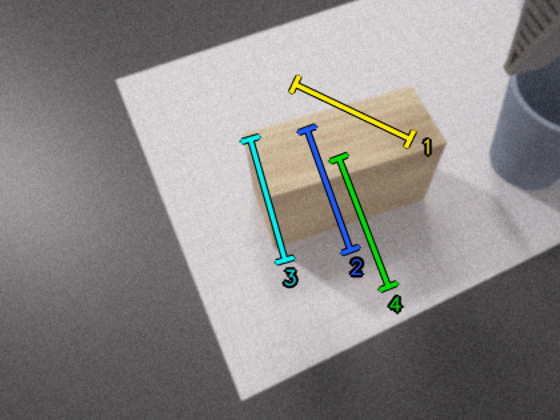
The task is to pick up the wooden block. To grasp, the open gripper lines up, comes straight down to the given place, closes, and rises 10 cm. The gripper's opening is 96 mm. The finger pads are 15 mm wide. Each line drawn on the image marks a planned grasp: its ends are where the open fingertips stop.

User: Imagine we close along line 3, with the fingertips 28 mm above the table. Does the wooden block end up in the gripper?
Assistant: Yes.
